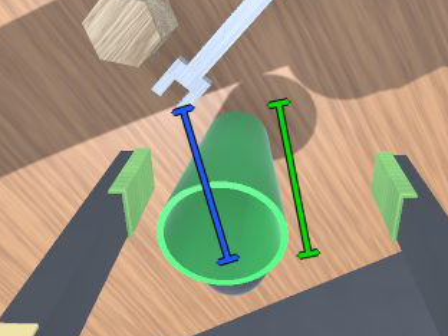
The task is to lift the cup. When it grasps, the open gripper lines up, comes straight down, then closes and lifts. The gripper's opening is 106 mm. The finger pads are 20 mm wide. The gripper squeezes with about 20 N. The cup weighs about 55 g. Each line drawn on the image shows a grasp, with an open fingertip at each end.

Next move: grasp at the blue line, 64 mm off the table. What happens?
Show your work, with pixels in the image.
Open fingertips: [183, 110] and [228, 259]
Way in: clear.
The fingers overlap it by 32 mm from their tips.
Width at the pads: 64 mm
Once gripped, the pads press on it about 10° from head-on.
Weight: about 55 g
Center of mass: [231, 176], 12 mm horizontally from the middle of where it's gripped
The pads can hold that.
Answer: It's held firmly, and lifts cleanly.
